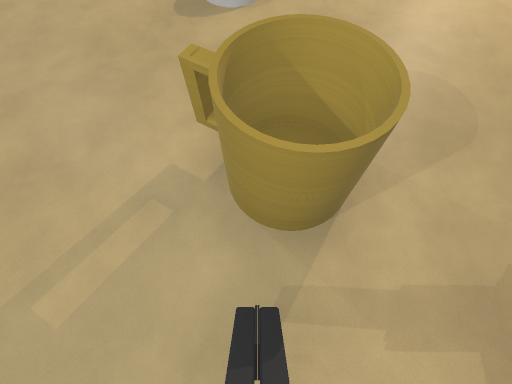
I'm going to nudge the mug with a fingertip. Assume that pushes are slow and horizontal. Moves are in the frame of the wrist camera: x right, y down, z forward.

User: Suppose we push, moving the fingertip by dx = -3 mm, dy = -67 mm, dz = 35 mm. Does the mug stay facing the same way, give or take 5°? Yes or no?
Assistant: No
